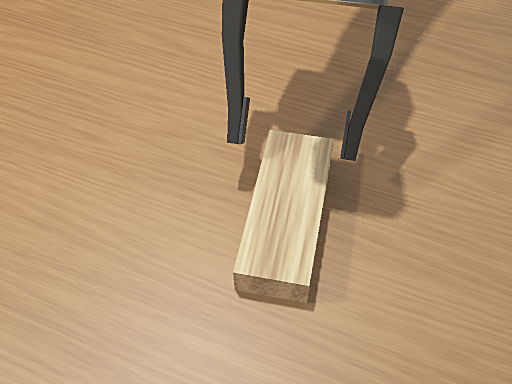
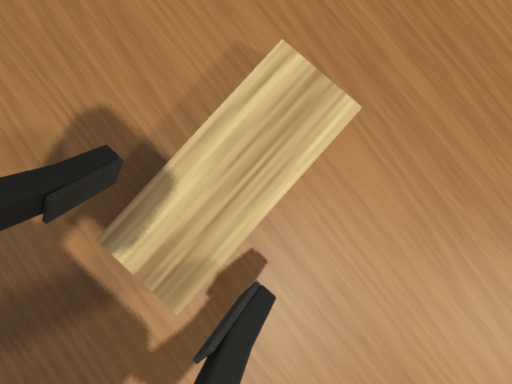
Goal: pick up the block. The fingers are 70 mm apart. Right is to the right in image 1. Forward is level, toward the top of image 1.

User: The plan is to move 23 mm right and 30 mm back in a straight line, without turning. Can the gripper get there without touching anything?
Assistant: Yes.
